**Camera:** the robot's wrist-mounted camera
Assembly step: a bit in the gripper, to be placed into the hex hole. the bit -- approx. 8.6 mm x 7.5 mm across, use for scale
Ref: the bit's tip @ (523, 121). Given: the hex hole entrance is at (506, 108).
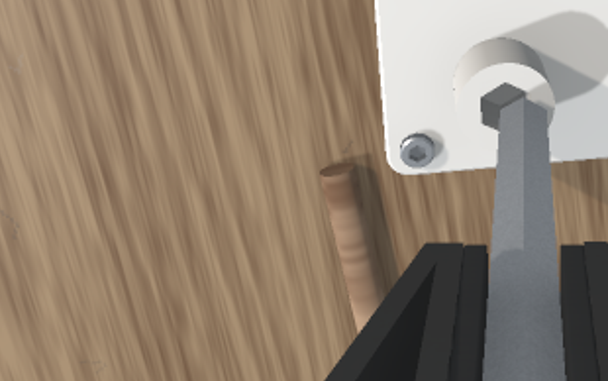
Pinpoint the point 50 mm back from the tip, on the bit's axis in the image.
(523, 298)
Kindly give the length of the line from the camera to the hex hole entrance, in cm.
15.0 cm
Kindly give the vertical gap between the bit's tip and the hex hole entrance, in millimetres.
1.7 mm
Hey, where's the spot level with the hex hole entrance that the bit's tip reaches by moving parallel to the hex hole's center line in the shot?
(522, 116)
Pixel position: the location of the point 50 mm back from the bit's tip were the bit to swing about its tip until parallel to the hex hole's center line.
(582, 337)
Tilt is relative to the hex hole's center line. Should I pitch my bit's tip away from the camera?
No.
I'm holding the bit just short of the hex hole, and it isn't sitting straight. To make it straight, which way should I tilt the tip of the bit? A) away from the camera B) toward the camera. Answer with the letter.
B
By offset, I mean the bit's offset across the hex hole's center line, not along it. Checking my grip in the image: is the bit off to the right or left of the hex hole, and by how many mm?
Right, 2.2 mm
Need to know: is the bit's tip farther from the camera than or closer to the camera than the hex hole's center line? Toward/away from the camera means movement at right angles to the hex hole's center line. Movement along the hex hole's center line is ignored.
farther
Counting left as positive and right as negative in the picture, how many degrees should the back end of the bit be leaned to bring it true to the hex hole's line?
-6°
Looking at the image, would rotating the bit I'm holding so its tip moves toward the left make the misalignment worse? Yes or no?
No
